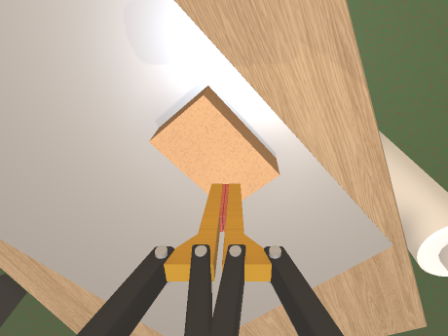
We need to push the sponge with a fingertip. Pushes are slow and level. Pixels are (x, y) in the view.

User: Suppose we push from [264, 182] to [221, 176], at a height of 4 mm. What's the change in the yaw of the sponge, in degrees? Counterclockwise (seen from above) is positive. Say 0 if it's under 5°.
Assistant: -26

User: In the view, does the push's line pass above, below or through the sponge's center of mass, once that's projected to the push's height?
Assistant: Below it

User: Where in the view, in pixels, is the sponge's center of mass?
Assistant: [217, 150]

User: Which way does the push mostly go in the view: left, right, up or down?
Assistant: left
